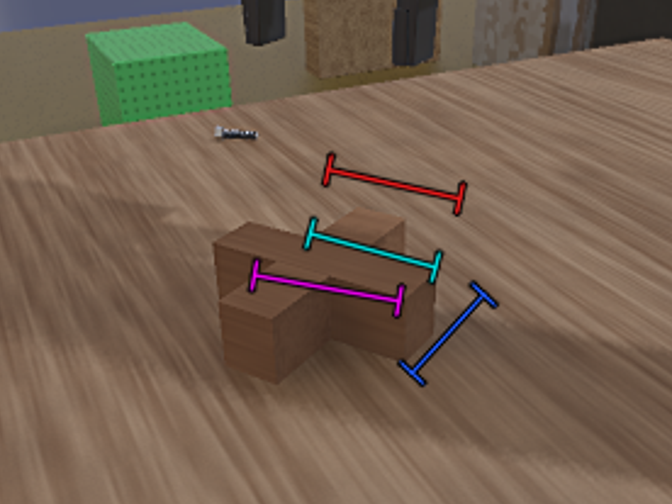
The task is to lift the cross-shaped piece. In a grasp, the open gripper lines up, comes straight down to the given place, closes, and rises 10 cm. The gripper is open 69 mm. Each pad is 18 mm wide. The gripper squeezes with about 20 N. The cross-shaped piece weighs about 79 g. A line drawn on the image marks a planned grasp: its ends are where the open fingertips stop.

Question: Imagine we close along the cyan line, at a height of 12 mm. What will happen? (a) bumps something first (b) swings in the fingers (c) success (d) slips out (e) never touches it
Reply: c
